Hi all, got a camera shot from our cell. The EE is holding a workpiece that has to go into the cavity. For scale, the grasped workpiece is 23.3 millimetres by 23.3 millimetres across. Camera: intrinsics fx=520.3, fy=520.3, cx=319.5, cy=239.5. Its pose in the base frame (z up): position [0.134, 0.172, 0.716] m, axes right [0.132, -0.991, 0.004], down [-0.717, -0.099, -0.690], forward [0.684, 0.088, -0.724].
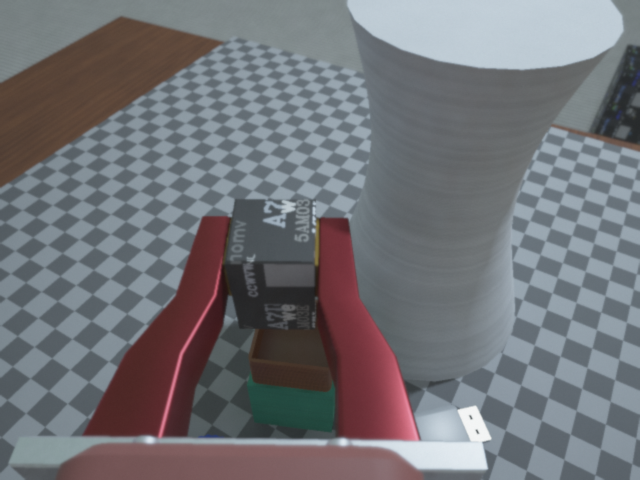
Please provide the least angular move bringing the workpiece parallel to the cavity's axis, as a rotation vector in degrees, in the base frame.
[0, 4, 0]
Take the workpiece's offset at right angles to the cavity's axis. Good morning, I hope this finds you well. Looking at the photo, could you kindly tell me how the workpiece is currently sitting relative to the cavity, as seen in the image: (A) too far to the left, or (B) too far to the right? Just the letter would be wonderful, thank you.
A
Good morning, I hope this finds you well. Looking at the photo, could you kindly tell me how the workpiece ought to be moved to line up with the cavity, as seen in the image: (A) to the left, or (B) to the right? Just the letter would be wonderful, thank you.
B
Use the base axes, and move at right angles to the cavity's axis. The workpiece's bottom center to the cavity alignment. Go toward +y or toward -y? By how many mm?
-y, 4 mm
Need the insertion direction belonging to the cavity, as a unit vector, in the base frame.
[0.00, 0.00, -1.00]
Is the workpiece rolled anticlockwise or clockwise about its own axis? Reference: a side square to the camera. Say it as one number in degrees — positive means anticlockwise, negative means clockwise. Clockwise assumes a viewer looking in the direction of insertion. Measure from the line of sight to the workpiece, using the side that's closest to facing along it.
-8
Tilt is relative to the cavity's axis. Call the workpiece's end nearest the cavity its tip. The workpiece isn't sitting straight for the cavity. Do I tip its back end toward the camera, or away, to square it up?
Away
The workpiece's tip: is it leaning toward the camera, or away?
away
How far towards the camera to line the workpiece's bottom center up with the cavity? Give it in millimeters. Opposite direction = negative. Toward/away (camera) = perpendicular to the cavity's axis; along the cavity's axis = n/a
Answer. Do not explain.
-5
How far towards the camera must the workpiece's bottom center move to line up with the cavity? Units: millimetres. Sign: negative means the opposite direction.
-5
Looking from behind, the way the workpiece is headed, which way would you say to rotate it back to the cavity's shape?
Clockwise.
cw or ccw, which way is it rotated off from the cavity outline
ccw
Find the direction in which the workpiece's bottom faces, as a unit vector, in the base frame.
[0.07, 0.01, -1.00]
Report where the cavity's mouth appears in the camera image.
(295, 330)
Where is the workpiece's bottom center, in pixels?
(279, 298)
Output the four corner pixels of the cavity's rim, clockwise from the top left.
(267, 296), (336, 304), (328, 367), (251, 358)
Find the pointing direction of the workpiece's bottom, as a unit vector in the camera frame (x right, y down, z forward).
[0.00, 0.64, 0.77]
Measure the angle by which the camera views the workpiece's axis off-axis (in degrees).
33°
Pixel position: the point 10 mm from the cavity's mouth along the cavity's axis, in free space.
(295, 314)
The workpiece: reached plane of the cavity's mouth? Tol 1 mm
No
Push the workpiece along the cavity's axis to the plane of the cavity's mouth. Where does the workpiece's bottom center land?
(283, 342)
